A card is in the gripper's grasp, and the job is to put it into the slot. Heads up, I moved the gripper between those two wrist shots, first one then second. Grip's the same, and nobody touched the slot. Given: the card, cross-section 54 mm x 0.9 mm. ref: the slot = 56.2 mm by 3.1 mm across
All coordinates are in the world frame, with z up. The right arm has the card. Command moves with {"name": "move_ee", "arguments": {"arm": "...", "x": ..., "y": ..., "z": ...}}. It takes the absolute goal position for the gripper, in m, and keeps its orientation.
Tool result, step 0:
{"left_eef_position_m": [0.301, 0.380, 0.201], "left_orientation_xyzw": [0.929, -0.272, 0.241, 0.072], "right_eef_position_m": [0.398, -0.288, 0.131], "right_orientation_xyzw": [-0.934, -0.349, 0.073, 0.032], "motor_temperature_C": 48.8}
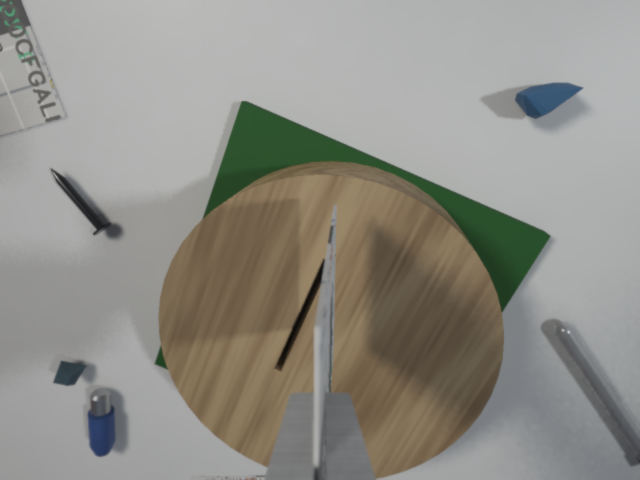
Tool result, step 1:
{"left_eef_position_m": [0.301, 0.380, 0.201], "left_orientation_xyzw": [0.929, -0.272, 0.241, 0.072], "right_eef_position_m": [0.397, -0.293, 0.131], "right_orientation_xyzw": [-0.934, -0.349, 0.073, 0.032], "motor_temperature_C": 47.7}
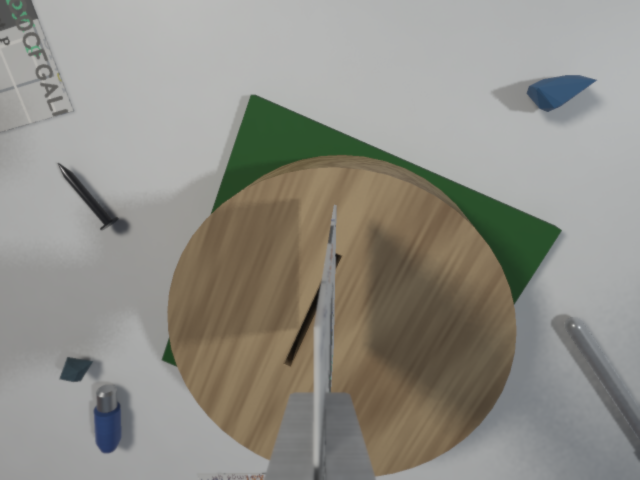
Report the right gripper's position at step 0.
[0.398, -0.288, 0.131]

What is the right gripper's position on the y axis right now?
-0.293

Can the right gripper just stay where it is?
{"name": "move_ee", "arguments": {"arm": "right", "x": 0.397, "y": -0.293, "z": 0.131}}

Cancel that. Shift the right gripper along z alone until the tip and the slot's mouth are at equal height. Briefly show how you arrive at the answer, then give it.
Now at [0.397, -0.293, 0.131]
Move by [0.000, 0.000, -0.019]
x: 0.397 + 0.000 = 0.397
y: -0.293 + 0.000 = -0.293
z: 0.131 - 0.019 = 0.112
Answer: {"name": "move_ee", "arguments": {"arm": "right", "x": 0.397, "y": -0.293, "z": 0.112}}
